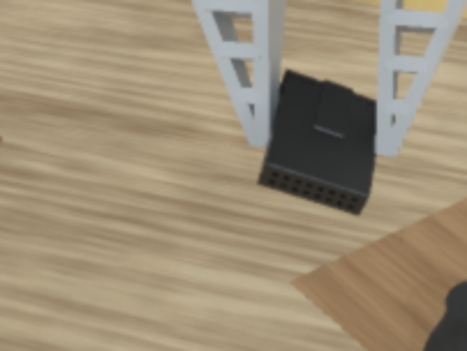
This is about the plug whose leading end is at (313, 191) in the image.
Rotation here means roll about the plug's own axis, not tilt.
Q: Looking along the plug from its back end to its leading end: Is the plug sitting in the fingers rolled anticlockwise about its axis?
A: yes
